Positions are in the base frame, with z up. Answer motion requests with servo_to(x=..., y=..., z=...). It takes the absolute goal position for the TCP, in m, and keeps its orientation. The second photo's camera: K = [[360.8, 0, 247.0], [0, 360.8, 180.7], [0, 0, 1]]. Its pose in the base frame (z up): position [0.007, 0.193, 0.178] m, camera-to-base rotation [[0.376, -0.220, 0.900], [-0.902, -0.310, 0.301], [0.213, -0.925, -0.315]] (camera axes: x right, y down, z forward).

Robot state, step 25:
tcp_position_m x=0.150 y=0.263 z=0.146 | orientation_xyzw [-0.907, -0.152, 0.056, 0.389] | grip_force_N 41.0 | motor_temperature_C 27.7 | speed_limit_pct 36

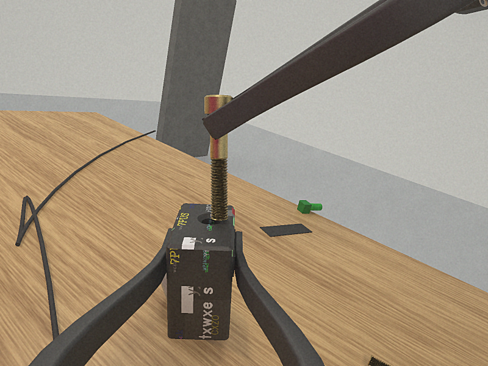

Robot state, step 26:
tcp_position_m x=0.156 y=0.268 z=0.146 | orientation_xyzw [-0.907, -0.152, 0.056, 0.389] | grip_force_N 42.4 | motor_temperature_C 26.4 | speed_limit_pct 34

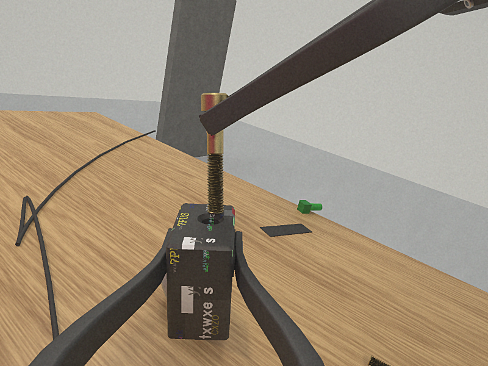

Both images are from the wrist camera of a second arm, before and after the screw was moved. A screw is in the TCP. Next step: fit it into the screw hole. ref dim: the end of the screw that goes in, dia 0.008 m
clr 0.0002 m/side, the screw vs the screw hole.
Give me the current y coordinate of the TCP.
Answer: 0.268 m
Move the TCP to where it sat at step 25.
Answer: servo_to(x=0.150, y=0.263, z=0.146)
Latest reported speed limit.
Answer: 34%
